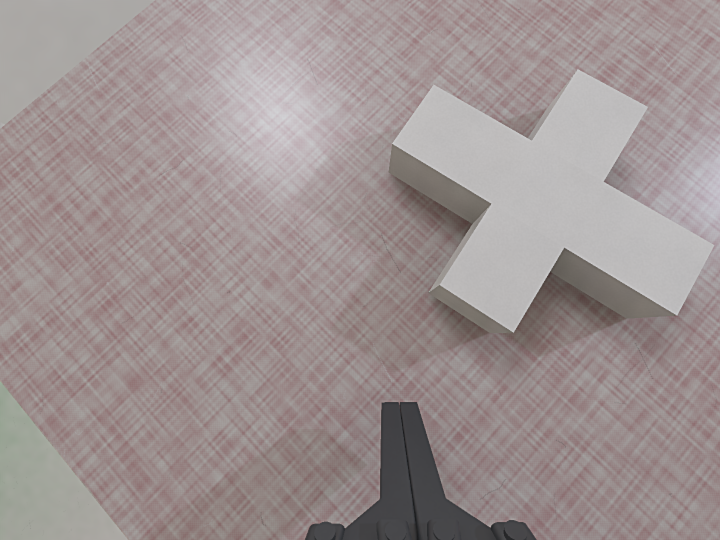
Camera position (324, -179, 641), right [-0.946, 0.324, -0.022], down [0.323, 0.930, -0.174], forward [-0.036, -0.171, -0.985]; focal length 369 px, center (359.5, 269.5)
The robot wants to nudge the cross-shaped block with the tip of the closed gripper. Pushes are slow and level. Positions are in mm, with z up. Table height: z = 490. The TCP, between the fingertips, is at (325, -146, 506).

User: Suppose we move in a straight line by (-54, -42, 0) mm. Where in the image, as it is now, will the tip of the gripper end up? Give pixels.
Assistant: (499, 265)

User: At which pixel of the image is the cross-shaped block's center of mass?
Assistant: (532, 204)

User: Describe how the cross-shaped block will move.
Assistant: It slides along with almost no turn.

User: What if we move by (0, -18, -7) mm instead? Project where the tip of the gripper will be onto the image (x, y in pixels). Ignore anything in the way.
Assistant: (381, 375)

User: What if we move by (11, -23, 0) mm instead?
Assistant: (346, 373)

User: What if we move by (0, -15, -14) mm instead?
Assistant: (382, 380)

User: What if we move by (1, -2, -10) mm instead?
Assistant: (391, 416)
